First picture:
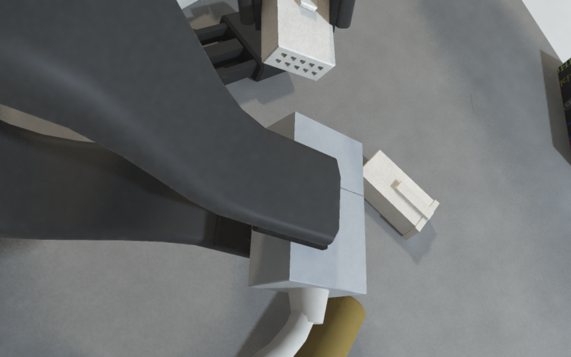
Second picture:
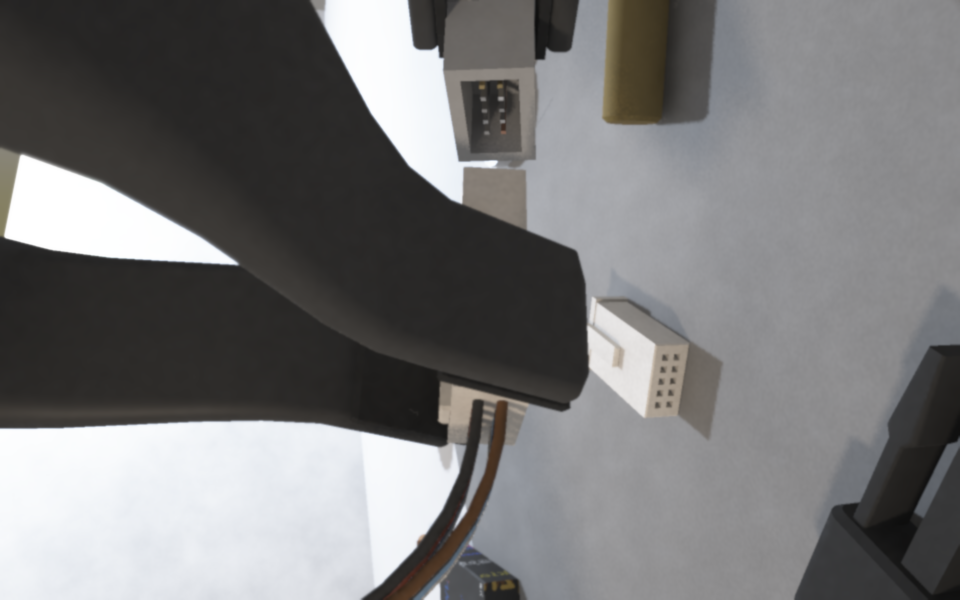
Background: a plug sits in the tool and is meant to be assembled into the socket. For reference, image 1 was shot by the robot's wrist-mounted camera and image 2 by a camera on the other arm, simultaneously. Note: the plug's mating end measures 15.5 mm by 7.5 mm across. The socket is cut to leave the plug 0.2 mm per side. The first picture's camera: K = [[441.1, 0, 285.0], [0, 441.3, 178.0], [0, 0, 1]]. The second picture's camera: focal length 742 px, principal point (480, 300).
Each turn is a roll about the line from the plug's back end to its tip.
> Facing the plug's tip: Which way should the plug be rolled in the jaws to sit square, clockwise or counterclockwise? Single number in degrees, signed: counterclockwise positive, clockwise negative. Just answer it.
32

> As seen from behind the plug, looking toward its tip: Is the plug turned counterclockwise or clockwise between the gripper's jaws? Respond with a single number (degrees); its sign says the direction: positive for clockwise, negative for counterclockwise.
-32

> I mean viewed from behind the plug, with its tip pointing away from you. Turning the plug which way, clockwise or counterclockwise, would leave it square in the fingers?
Clockwise

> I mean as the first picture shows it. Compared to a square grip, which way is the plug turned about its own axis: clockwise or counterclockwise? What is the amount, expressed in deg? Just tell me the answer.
Clockwise, 32°
